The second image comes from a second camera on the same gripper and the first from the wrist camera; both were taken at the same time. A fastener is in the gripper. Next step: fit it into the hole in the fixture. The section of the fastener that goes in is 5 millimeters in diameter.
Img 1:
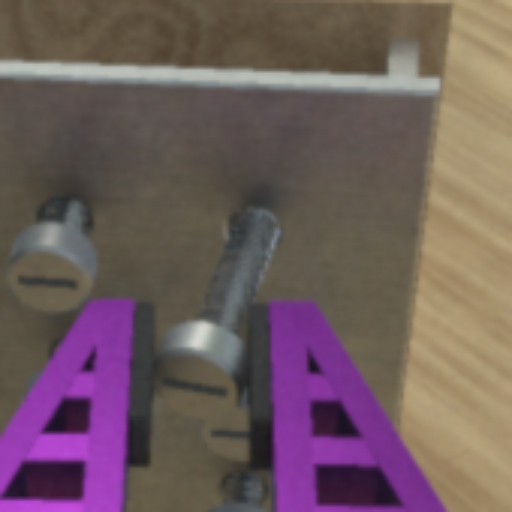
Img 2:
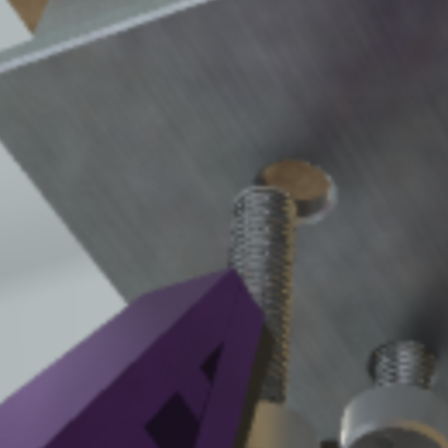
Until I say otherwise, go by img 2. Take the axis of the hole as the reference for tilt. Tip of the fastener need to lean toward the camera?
No
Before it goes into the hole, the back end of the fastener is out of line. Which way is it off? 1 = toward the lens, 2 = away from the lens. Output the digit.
2
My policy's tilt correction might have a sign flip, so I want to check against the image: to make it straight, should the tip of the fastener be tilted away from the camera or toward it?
The tip should be tilted away from the camera.
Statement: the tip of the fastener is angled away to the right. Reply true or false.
false
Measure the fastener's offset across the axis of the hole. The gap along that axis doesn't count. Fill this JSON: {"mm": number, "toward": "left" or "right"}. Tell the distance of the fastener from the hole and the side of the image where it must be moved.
{"mm": 2.0, "toward": "right"}
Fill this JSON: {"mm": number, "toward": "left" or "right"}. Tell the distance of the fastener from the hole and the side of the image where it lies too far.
{"mm": 2.0, "toward": "left"}
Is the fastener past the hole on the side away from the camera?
Yes
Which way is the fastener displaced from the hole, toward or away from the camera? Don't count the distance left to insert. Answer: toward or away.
away
